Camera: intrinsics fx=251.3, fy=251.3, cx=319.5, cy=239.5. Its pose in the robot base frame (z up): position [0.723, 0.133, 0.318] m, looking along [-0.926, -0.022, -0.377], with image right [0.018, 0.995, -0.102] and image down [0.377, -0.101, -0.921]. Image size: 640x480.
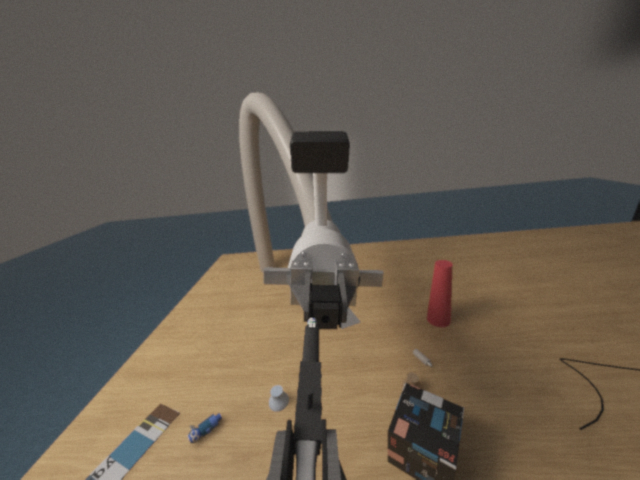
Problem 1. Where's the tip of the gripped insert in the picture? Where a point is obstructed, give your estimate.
(312, 321)
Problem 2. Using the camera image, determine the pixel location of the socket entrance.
(325, 319)
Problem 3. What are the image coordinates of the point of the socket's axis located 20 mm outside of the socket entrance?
(326, 340)
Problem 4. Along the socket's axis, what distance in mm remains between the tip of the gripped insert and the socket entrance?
3.5 mm
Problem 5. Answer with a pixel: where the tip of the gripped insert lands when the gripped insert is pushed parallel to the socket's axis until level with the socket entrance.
(312, 318)
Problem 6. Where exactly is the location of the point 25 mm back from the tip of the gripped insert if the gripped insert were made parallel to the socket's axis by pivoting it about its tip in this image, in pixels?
(311, 350)
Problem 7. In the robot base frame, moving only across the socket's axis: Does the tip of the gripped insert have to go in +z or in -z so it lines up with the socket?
-z
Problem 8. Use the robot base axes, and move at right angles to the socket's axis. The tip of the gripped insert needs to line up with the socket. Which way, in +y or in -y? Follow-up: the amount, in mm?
+y, 8.0 mm
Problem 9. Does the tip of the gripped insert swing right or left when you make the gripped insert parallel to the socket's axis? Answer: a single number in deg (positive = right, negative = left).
0
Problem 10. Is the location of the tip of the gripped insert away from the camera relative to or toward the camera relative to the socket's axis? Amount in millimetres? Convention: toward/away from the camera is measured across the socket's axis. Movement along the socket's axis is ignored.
Toward, 0.8 mm
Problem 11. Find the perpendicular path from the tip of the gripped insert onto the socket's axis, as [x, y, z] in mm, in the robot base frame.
[0.2, 8.0, -1.6]
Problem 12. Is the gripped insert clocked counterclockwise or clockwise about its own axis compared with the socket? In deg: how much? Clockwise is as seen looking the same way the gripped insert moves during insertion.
Hard to tell from this view: probably between 22 deg clockwise and 7 deg counterclockwise. A closer look or another angle would help.
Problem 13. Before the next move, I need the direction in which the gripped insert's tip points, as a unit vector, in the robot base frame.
[-0.99, 0.00, -0.11]
